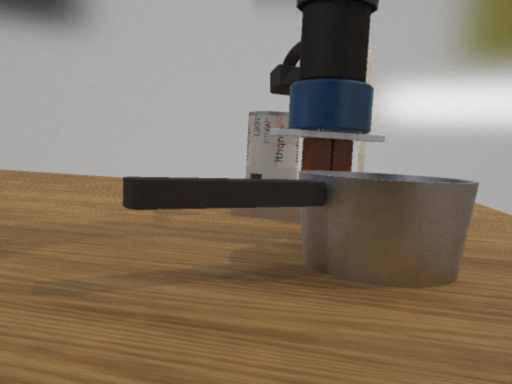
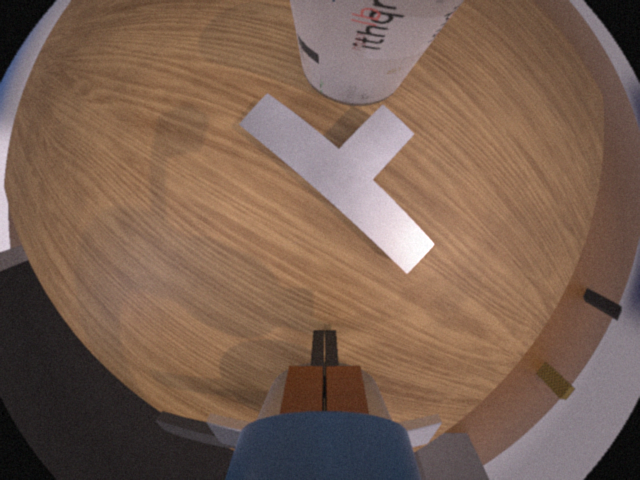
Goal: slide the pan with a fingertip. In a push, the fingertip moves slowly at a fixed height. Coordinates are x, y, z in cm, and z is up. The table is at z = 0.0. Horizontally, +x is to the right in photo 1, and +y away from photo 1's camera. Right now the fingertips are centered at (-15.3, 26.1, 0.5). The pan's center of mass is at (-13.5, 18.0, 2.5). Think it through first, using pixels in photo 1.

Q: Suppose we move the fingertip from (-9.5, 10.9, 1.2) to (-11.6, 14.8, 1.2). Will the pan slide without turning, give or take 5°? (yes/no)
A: Center of mass: (370, 229)
Path: (486, 283) to (414, 261)
Looking along the push, its line passes 0.1 cm right of the center of mass.
That leaves almost no lever to turn it.
Answer: yes
